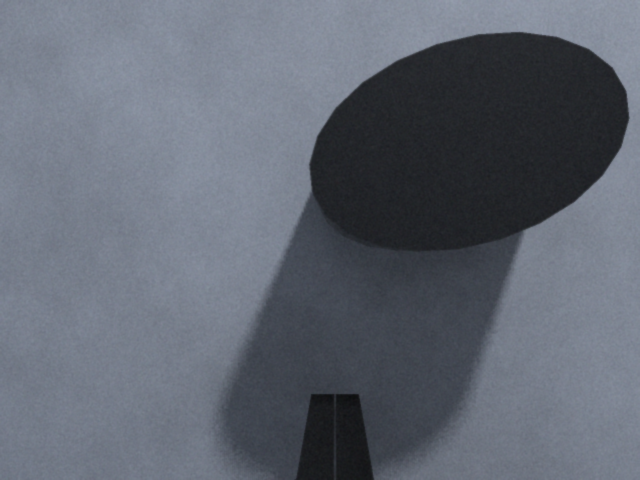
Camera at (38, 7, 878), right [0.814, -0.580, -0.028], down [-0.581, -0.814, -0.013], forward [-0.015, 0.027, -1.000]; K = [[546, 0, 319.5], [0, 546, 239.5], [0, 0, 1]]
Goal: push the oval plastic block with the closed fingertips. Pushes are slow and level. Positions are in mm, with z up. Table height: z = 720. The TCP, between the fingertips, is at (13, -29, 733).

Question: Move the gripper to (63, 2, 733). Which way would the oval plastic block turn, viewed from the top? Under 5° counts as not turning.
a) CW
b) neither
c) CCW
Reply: b
